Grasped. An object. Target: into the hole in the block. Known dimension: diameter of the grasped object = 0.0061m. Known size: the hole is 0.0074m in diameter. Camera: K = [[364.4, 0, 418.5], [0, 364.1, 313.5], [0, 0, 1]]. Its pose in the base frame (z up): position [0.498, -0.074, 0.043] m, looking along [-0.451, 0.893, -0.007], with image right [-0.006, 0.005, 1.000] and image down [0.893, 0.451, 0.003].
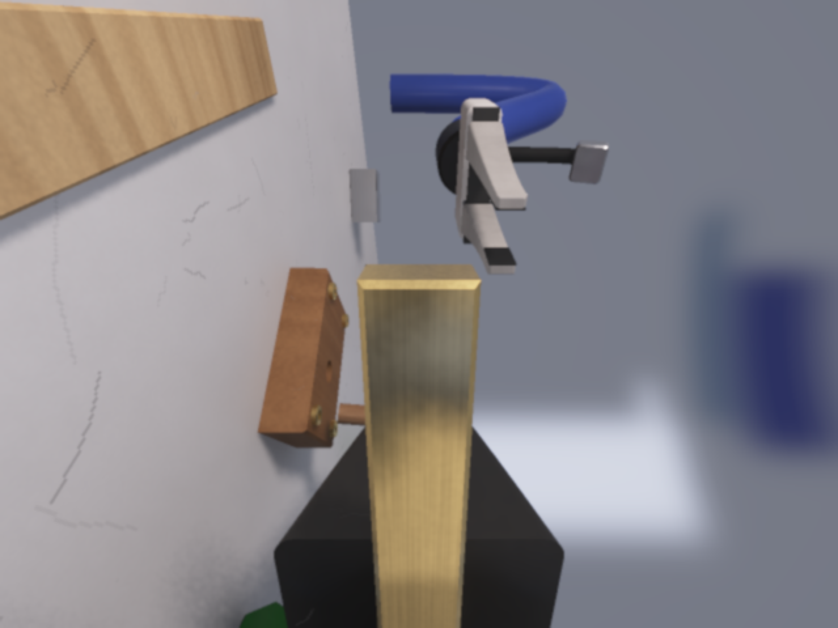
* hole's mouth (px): (329, 371)
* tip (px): (338, 413)
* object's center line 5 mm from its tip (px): (355, 414)
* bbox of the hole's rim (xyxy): [326, 360, 331, 382]
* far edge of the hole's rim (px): (331, 372)
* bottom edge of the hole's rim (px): (328, 383)
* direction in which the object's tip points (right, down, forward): [-0.99, -0.11, -0.11]
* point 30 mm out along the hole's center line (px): (421, 371)
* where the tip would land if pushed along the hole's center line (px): (322, 413)

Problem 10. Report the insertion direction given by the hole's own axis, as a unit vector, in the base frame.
[0.00, 0.00, -1.00]

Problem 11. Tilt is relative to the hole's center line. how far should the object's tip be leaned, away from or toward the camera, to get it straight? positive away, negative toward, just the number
+8°

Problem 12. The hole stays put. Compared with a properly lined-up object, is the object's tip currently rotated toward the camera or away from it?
The tip is rotated 8° toward the camera.

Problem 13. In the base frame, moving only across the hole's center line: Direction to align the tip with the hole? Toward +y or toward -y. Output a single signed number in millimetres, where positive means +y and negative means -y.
2.2

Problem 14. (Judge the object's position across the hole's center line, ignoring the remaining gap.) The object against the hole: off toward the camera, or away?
toward the camera

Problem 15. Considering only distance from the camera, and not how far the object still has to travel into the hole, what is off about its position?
It is too close to the camera

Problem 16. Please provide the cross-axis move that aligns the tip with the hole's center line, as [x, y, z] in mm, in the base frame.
[-13.9, 2.2, 0.0]

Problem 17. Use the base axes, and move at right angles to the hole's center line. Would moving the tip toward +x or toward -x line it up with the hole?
-x
